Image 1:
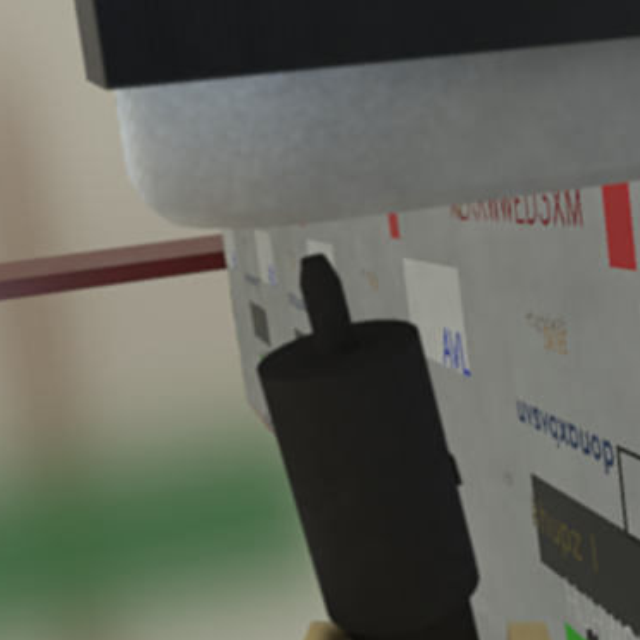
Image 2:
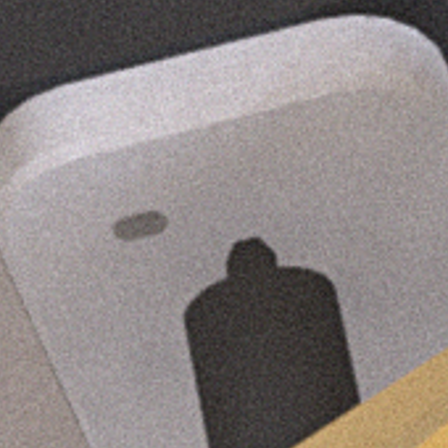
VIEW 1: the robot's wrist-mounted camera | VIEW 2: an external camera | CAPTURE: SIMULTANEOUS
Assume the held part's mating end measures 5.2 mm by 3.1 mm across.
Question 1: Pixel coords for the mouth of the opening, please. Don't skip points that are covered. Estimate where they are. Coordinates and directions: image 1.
(280, 174)
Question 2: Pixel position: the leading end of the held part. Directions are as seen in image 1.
(313, 257)
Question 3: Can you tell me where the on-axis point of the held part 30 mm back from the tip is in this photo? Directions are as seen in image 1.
(402, 590)
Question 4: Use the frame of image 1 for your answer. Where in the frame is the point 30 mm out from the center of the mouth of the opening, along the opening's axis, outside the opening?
(321, 502)
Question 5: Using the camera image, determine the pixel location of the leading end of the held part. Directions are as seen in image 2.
(247, 243)
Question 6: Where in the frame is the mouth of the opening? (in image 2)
(140, 226)
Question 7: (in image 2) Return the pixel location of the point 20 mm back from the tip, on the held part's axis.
(282, 410)
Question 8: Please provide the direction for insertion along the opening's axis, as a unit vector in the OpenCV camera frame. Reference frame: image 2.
[-0.24, -0.75, 0.62]
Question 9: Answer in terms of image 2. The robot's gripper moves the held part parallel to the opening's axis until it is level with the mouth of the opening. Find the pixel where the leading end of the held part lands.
(239, 201)
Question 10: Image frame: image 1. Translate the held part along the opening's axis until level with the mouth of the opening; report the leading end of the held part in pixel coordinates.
(304, 184)
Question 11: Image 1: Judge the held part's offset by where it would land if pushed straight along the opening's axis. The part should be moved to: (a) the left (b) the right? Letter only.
a
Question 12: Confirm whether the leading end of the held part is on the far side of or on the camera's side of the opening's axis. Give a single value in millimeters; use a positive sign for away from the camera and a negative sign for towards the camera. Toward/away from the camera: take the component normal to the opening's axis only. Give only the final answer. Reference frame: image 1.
-10.0
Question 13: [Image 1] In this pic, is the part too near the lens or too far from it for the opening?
Too near
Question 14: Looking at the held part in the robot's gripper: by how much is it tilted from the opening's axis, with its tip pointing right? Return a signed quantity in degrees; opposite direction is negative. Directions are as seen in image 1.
-8
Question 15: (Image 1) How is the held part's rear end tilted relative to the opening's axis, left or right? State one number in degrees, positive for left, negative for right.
-8
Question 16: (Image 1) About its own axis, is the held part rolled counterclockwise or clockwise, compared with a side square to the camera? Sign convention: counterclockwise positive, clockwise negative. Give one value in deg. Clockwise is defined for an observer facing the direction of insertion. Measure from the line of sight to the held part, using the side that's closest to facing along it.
-7
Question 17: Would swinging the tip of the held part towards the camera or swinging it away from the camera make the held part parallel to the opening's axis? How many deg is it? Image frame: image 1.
away, 1 degree
